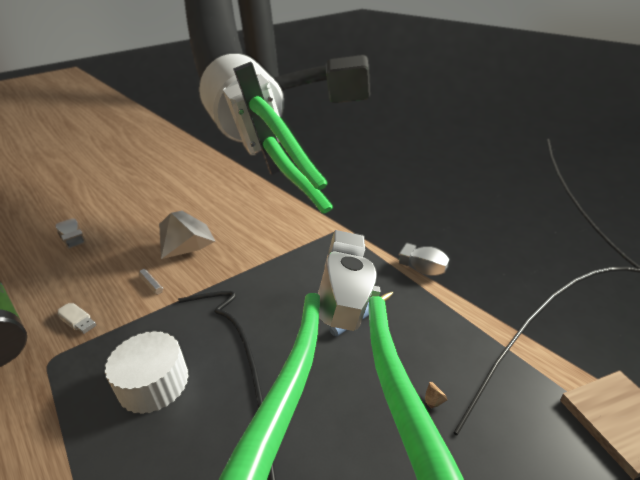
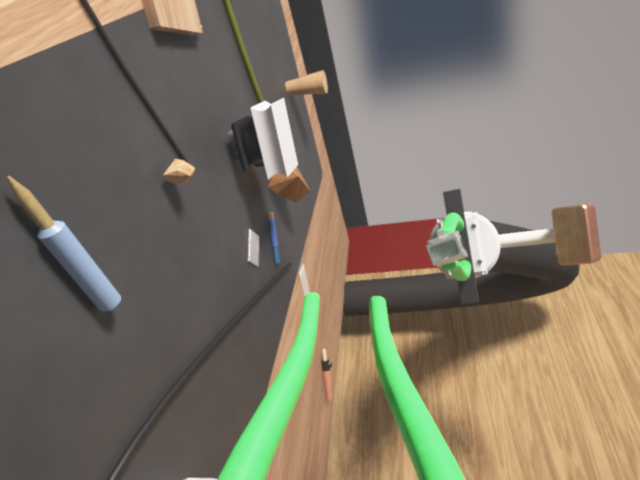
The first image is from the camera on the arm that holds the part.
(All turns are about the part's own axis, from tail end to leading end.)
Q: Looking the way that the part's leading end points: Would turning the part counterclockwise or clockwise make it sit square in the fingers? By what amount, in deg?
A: 11 degrees counterclockwise
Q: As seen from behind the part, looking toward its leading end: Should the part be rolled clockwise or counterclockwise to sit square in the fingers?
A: counterclockwise
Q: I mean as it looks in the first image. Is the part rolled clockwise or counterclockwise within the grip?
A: clockwise
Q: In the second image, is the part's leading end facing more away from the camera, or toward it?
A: toward
